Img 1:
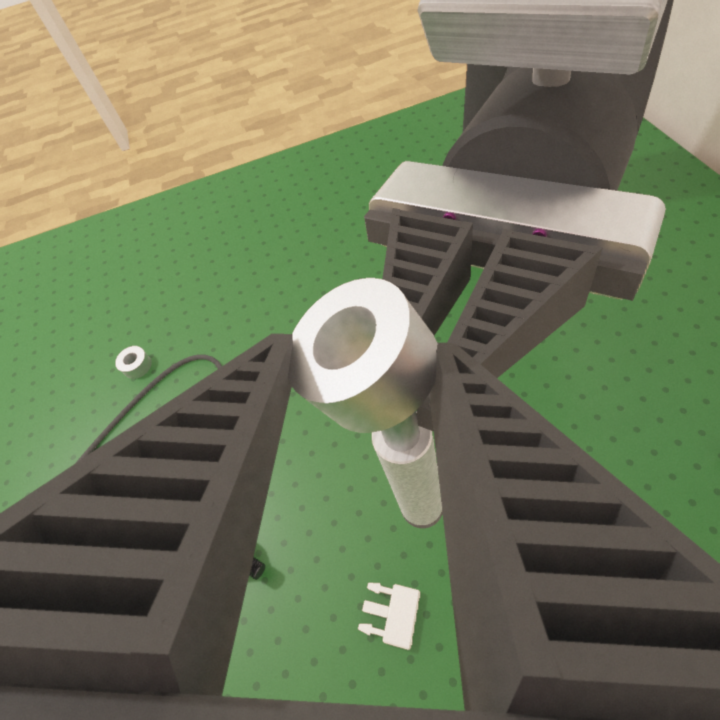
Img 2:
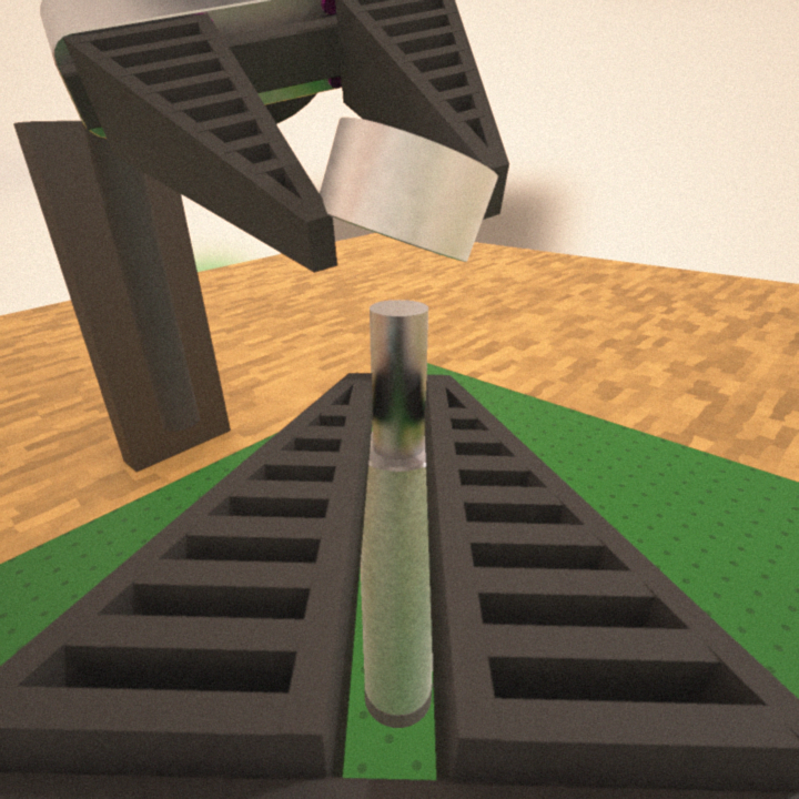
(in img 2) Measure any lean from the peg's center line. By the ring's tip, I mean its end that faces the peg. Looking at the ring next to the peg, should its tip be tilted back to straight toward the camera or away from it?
Its tip should be tilted back away from the camera.
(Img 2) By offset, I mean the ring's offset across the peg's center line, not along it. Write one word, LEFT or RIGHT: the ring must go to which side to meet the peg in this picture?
RIGHT
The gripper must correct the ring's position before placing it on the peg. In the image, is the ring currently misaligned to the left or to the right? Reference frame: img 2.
To the left
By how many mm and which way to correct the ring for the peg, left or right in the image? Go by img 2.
1.4 mm right
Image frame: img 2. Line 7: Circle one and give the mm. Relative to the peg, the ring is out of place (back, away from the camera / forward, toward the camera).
Back, away from the camera, 3.5 mm
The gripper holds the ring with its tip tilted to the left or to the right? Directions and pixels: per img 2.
The tip is tilted to the left.
